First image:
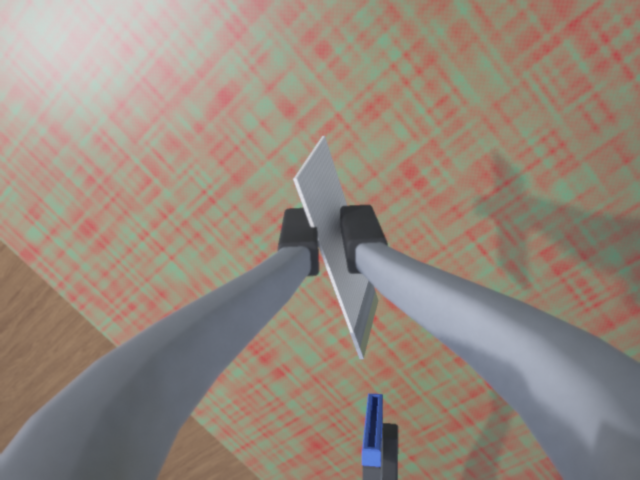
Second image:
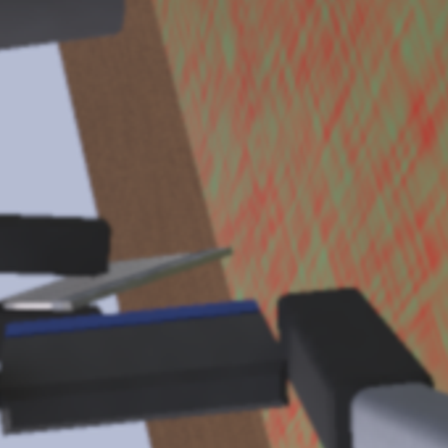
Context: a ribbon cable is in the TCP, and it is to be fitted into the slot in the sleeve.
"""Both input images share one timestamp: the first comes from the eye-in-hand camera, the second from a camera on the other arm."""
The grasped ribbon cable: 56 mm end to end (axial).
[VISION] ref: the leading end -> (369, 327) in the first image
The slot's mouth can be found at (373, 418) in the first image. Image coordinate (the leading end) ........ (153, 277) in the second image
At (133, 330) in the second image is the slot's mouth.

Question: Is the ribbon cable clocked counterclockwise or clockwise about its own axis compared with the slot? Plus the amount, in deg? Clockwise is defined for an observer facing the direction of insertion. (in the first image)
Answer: 10° clockwise

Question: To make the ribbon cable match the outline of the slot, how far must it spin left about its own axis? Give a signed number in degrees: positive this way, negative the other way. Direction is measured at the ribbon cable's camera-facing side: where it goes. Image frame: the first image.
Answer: -10

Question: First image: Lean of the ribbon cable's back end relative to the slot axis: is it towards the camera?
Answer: Yes

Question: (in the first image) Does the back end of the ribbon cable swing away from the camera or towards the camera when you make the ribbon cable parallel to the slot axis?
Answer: Away

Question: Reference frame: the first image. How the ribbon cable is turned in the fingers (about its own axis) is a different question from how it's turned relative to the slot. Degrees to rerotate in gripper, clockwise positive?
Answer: -17°

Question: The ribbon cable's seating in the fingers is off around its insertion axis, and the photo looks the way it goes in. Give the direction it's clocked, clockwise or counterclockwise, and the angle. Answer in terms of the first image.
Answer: clockwise, 17°

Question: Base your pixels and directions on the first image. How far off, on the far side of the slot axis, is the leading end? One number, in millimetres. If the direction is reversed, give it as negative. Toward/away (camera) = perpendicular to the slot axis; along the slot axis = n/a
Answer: +4.0

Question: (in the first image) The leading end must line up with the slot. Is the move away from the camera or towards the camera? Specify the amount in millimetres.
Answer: 4.0 mm towards

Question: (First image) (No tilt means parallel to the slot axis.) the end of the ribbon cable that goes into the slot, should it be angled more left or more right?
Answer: left

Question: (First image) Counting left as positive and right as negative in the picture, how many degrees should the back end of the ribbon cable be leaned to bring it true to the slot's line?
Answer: -14°
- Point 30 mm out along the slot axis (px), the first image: (373, 326)
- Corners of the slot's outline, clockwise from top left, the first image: (372, 395), (378, 395), (374, 446), (367, 446)
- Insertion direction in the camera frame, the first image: [0.03, 0.97, 0.24]
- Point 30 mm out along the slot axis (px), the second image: (123, 268)
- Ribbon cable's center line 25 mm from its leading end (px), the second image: (98, 281)
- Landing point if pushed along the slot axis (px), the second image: (167, 337)
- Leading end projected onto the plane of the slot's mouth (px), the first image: (370, 411)
